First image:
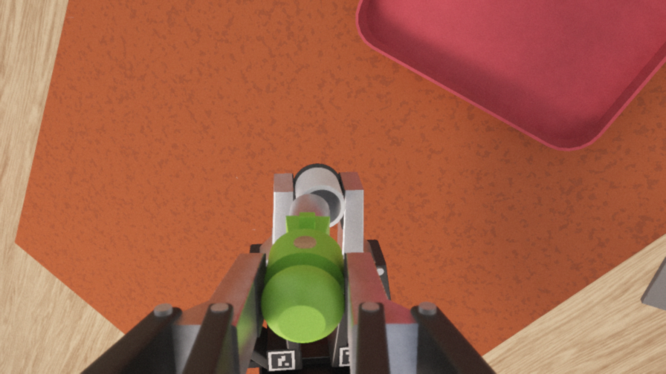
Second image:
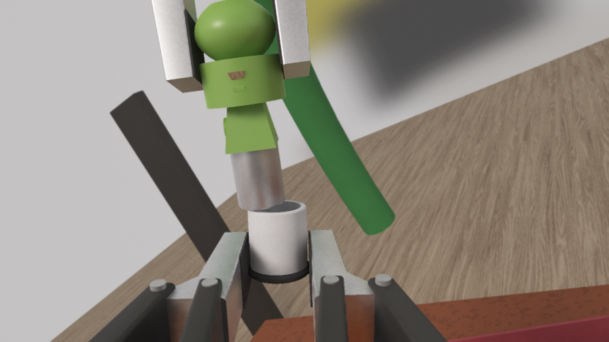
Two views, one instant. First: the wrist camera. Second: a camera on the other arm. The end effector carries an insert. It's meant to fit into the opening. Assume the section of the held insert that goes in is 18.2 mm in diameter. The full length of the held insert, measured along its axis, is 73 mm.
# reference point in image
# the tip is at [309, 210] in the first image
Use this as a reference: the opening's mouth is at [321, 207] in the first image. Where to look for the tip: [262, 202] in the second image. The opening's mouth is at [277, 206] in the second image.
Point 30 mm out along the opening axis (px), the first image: [328, 239]
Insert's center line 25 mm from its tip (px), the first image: [307, 240]
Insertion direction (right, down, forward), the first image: [-0.10, -0.40, 0.91]
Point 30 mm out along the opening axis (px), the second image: [274, 128]
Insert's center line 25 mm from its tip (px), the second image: [252, 139]
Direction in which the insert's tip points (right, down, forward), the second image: [0.13, 0.96, 0.23]
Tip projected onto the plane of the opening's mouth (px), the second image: [262, 206]
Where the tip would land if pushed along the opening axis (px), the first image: [309, 208]
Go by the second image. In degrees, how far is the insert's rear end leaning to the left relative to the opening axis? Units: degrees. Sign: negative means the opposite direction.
6.3
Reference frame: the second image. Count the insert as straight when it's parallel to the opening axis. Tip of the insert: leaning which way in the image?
Right
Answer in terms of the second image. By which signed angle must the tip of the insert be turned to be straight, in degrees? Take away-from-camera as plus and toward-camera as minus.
-3.9°
